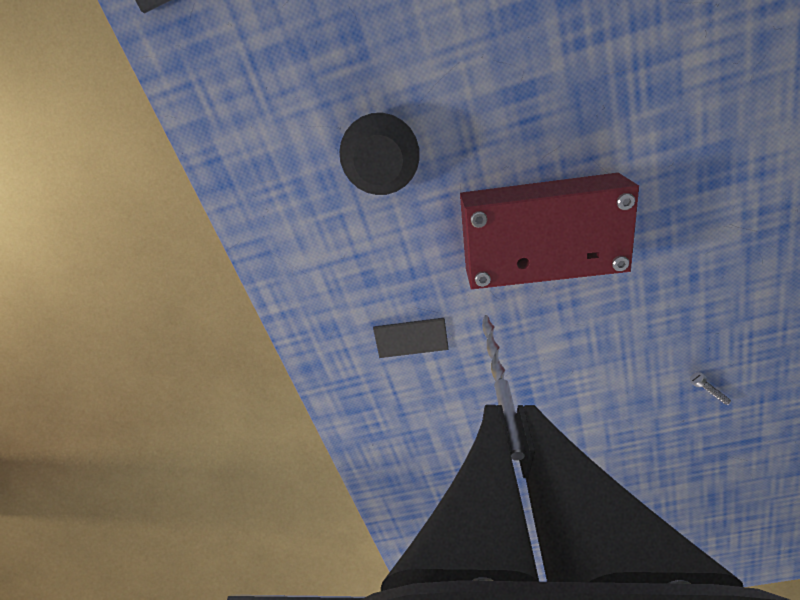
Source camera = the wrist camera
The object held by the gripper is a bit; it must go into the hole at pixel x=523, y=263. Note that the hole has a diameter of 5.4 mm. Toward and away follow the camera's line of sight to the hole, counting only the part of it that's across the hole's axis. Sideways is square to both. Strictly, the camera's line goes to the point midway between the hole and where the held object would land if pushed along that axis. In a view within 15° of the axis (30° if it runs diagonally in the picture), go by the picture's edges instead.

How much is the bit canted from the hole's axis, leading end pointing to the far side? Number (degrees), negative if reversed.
-6
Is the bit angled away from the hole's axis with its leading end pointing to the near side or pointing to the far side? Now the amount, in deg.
6 degrees to the near side
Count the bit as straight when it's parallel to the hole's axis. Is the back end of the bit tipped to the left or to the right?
left
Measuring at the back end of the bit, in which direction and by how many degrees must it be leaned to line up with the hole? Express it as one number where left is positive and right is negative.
-2°
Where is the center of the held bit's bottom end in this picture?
(486, 319)
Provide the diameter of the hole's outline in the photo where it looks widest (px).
13
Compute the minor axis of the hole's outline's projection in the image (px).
11
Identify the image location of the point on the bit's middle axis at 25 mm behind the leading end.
(496, 363)
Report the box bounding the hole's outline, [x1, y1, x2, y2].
[517, 257, 529, 269]
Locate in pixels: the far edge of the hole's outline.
(525, 268)
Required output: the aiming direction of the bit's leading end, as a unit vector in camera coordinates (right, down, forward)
[0.01, -0.56, 0.83]
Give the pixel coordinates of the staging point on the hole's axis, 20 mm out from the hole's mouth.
(533, 283)
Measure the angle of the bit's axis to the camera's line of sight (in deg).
37
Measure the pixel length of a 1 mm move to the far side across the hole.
2.0
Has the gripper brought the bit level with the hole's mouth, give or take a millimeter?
no
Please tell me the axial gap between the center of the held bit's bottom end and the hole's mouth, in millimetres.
37.0
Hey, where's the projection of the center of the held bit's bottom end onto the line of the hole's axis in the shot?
(543, 303)
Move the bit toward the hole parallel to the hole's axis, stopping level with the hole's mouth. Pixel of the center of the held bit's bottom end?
(475, 277)
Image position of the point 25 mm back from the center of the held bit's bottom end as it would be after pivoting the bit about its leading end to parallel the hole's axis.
(497, 357)
